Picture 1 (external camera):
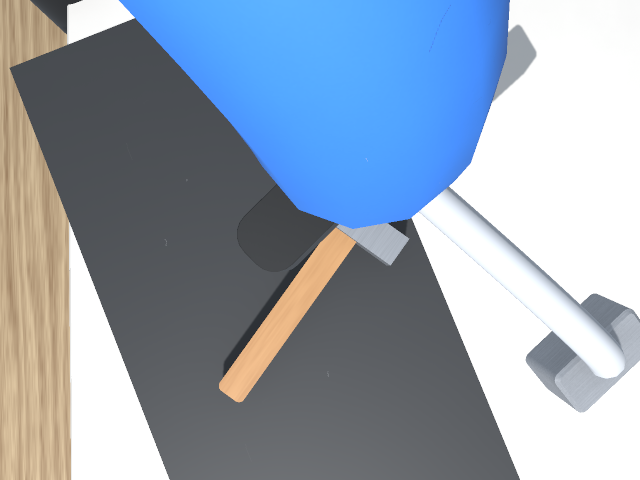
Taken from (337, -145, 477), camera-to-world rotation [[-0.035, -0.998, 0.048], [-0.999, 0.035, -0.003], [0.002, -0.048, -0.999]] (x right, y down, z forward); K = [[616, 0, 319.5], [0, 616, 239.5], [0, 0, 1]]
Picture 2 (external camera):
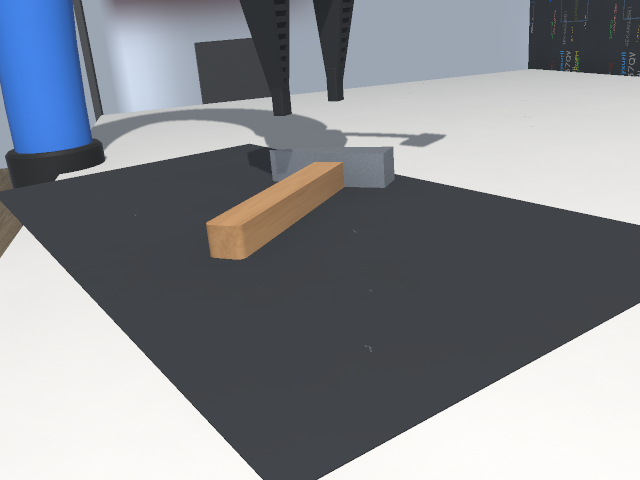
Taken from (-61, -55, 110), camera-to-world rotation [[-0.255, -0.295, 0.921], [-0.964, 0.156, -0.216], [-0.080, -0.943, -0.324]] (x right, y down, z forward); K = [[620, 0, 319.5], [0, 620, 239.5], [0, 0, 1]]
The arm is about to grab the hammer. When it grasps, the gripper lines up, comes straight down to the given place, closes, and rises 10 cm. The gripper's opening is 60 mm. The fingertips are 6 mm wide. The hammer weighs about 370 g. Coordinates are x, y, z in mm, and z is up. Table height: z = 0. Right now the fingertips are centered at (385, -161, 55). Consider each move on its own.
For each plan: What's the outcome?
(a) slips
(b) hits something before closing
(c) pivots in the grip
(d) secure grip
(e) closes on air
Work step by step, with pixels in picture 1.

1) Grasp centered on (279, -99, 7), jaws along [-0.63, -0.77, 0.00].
Open fingertips: (228, 323) and (291, 372)
Their height above the table: 7 mm
Way in: clear.
The fingers overlap it by 11 mm from their tips.
Width at the pads: 21 mm
Once gripped, the pads press on it head-on.
Weight: about 370 g
Center of mass: (350, 231), 111 mm horizontally from the middle of where it's gripped
That's more twist than the pads can resist.
Answer: c

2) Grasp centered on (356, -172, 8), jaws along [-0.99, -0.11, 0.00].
Open fingertips: (347, 204) and (358, 281)
Their height above the table: 8 mm
Way in: a finger hits the hammer at (352, 200).
Answer: b
